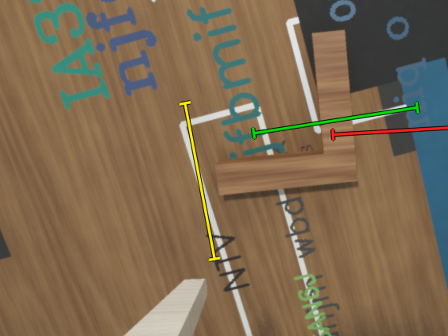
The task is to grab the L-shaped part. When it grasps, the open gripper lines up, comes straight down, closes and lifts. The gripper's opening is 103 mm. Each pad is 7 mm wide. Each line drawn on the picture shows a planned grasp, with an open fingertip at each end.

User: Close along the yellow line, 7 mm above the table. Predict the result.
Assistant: The fingers miss it, and close on air.
